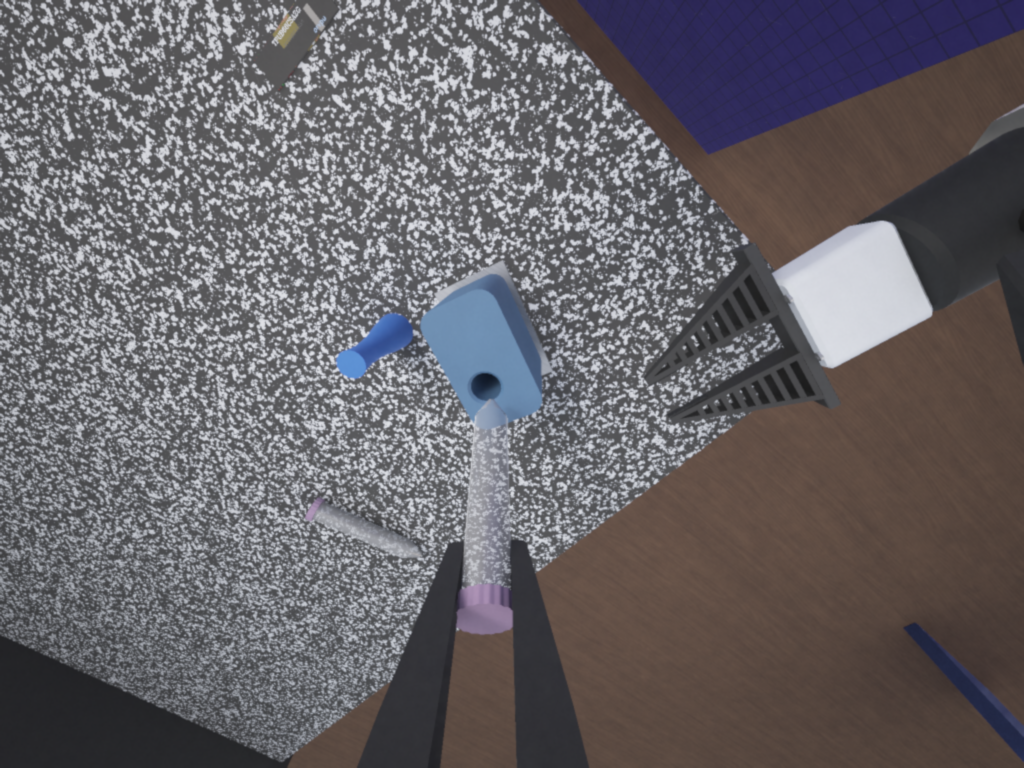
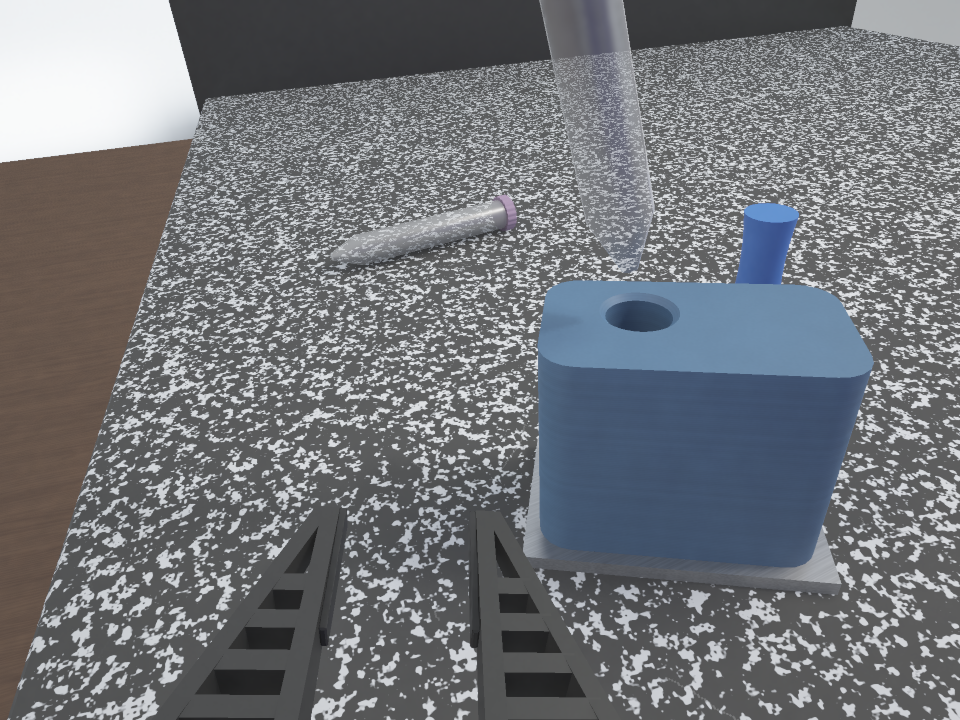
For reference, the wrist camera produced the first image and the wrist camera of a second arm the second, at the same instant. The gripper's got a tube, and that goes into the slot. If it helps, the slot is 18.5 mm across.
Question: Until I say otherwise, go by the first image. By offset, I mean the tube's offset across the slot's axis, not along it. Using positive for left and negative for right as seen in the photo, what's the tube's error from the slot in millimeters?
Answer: -6 mm
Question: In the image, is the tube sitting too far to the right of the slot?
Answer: Yes
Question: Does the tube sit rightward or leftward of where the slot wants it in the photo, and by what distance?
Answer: Rightward, 6 mm
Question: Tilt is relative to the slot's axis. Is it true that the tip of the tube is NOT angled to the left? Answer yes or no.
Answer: no
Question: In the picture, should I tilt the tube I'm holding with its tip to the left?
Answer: No
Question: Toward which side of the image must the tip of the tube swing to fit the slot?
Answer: Right
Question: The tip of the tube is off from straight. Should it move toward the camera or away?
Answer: away
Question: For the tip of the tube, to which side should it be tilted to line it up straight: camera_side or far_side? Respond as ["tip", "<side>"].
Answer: ["tip", "far_side"]
